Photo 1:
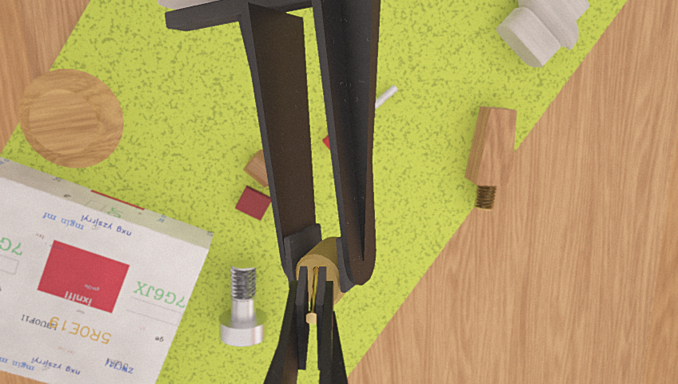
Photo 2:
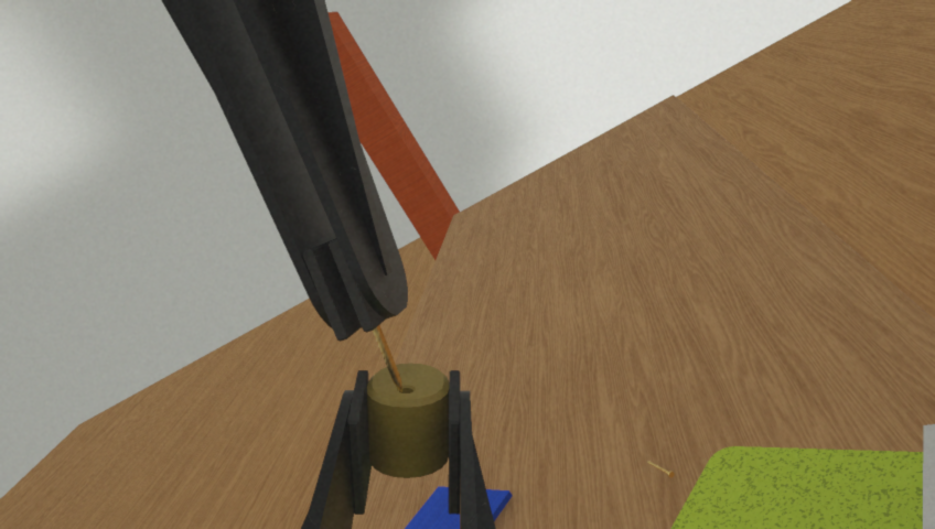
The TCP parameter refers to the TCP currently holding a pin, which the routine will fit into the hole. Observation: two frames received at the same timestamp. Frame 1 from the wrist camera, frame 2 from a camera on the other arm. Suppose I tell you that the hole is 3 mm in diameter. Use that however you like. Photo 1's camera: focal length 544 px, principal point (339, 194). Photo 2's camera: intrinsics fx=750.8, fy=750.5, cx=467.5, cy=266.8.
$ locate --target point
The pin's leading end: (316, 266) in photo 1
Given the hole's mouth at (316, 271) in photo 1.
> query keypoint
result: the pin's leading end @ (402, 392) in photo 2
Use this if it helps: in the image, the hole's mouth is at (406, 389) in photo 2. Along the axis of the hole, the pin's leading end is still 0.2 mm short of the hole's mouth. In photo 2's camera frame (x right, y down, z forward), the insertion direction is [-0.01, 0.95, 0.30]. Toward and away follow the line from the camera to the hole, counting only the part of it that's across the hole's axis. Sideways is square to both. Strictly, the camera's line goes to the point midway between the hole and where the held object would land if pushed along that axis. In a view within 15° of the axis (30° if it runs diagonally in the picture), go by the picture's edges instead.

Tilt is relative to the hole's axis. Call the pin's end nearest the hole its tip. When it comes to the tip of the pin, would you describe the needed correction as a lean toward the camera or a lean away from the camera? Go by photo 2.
Away
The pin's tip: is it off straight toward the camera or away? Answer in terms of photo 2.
Toward, by 13°.
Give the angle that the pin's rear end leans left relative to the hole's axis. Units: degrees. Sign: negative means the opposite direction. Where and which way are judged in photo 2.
+20
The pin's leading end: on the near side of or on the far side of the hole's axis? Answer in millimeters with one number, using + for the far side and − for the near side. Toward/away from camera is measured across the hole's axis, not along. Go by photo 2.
-2
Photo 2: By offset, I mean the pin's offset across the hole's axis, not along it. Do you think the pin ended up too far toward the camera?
Yes
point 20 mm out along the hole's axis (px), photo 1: (287, 299)
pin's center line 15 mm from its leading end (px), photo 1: (314, 293)
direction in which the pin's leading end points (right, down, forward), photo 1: [0.01, -0.44, 0.90]
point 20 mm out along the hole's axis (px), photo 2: (404, 298)
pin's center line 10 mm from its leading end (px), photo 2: (384, 347)
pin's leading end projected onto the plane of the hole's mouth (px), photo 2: (402, 393)
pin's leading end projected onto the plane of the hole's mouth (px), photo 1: (316, 266)
